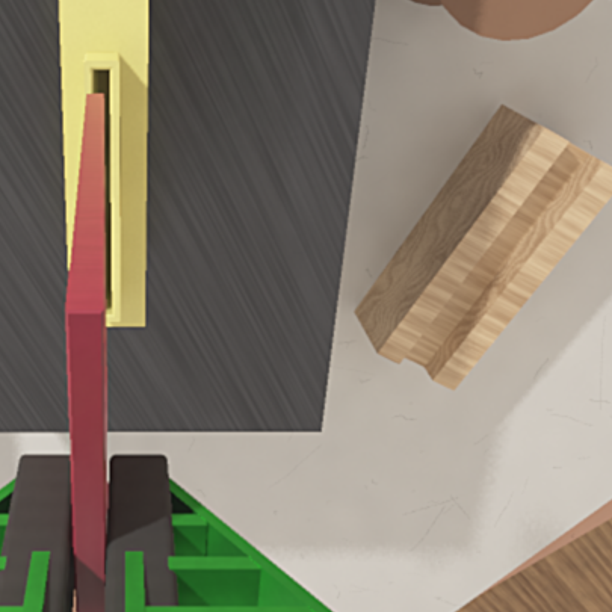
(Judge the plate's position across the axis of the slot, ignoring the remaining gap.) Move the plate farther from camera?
Yes
